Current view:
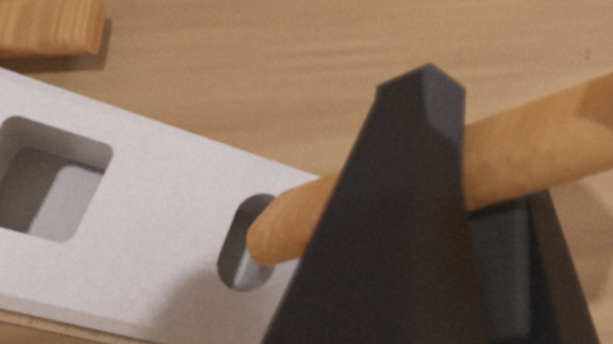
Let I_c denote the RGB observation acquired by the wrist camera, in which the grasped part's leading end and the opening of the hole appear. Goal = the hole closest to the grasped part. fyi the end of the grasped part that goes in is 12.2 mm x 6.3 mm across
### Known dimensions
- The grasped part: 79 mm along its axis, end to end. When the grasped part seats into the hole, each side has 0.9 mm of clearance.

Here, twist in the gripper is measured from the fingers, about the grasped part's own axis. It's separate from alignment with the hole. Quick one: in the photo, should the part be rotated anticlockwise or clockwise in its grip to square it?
It should be rotated anticlockwise in its grip.
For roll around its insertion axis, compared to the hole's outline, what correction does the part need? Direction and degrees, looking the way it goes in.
Counterclockwise 28°
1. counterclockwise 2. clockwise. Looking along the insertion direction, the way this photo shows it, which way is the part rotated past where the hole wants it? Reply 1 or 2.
2
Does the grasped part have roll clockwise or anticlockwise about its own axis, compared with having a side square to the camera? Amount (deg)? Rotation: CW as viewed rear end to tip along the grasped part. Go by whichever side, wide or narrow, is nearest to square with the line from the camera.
anticlockwise, 27°
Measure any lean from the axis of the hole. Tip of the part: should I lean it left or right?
Right.
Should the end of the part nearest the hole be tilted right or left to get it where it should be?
right
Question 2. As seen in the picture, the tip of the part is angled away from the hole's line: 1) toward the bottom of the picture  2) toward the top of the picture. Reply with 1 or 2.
1
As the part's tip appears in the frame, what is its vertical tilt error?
Tip tilted down
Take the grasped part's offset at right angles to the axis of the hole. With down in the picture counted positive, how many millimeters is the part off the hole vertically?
-1.4 mm
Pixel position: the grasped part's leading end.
(280, 226)
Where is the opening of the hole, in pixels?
(254, 241)
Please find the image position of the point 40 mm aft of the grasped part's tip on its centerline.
(532, 144)
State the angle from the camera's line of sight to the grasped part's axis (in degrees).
41°
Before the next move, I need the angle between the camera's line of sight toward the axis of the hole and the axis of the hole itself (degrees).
12°
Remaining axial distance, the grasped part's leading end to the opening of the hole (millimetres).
Unclear when looking along the axis: about 6 to 17 mm. A look from the side would settle it.
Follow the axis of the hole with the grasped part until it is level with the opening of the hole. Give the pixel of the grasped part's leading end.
(264, 231)
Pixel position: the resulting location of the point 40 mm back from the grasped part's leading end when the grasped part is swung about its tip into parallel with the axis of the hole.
(396, 186)
